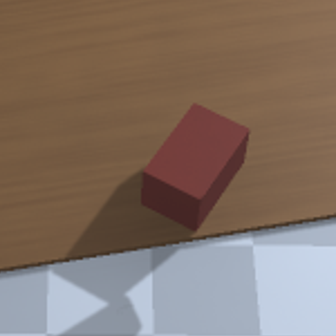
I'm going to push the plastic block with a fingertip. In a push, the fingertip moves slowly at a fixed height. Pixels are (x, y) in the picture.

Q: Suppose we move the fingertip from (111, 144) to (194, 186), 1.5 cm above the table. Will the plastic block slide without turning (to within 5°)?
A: No
